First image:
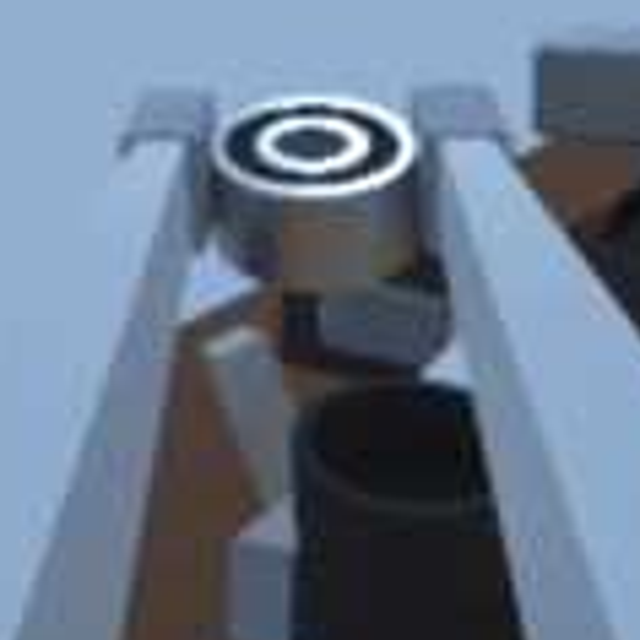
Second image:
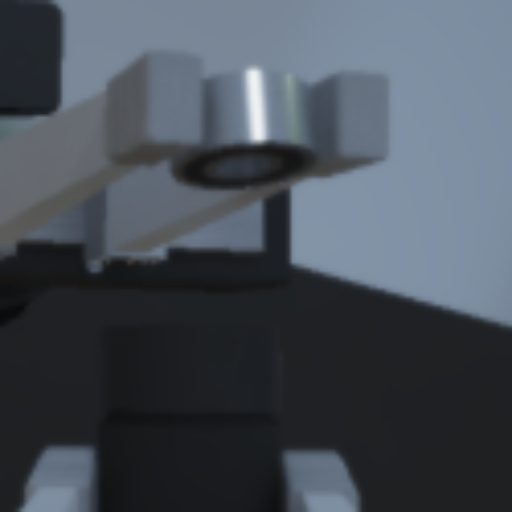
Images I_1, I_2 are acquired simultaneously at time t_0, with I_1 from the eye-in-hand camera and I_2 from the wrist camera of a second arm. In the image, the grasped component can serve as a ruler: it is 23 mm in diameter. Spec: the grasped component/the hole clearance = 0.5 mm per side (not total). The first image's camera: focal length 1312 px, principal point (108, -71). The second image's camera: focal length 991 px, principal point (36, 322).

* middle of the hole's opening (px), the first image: (410, 439)
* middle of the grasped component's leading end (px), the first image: (314, 233)
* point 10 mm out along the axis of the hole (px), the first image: (408, 360)
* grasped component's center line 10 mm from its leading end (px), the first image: (311, 154)
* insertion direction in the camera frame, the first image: [0.06, 0.98, 0.19]
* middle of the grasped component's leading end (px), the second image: (242, 167)
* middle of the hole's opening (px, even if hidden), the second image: (187, 329)
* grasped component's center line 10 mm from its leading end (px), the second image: (238, 108)
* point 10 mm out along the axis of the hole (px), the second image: (187, 264)
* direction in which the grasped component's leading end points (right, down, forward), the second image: [0.04, 0.98, -0.19]
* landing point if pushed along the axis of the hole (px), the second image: (244, 330)
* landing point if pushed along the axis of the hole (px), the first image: (322, 441)

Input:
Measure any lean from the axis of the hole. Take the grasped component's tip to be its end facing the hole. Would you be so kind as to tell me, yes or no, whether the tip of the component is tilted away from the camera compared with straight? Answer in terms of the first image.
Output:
Yes
